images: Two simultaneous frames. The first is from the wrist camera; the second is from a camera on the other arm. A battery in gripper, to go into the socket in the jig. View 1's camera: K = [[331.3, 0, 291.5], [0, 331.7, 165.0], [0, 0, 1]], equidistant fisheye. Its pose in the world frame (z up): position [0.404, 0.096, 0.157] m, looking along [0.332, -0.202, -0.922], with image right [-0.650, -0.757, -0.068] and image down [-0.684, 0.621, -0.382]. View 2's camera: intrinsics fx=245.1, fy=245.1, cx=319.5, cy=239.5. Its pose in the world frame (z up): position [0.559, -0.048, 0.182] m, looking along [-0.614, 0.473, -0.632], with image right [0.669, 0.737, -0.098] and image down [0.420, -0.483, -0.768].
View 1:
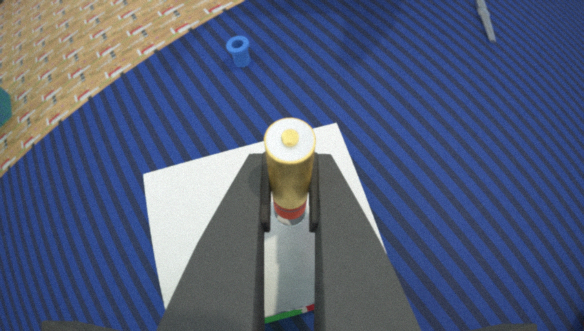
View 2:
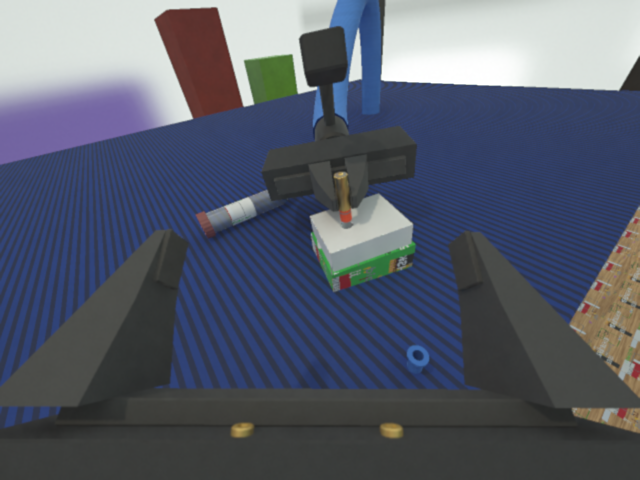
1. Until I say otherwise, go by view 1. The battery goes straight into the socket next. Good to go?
Yes. It's lined up and straight, so guide it straight in.
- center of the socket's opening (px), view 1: (290, 209)
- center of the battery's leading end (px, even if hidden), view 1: (290, 204)
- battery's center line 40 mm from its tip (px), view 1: (290, 148)
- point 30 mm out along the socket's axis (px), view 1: (289, 177)
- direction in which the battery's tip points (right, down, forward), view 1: [-0.01, 0.40, 0.92]
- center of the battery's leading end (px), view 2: (346, 219)
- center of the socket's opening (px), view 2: (346, 224)
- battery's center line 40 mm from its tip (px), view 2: (341, 179)
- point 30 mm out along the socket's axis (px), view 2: (343, 196)
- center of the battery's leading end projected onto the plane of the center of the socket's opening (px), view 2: (346, 224)
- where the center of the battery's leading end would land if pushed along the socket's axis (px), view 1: (290, 209)
